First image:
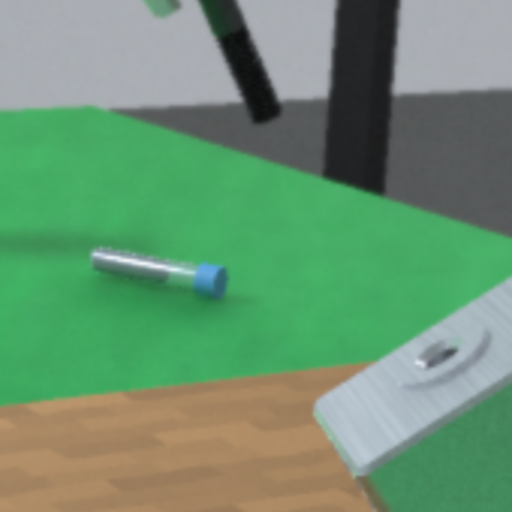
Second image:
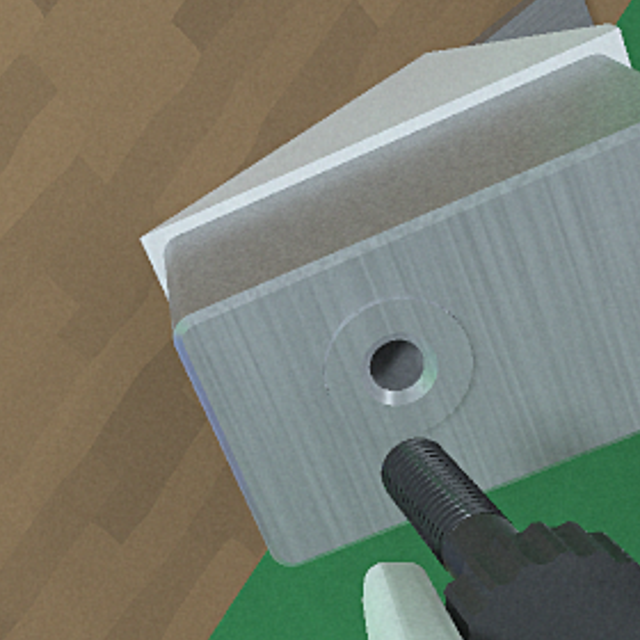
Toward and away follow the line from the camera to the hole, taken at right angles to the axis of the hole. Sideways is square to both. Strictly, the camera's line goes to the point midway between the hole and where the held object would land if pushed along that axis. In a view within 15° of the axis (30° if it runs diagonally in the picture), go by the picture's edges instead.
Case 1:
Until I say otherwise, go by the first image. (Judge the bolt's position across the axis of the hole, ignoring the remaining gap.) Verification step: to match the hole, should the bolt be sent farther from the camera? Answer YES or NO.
NO
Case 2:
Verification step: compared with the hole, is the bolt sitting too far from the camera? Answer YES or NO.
YES
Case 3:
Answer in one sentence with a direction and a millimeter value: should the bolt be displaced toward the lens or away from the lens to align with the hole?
It should be displaced 14.2 mm toward the lens.
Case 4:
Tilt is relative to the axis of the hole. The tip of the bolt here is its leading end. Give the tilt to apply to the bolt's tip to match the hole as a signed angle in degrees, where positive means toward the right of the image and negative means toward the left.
+7°
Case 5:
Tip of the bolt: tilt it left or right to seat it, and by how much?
Right by 7°
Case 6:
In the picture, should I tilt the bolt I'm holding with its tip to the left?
No
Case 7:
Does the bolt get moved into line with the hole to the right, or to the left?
right
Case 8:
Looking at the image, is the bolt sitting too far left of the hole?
Yes
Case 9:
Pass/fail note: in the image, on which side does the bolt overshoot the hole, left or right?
Left
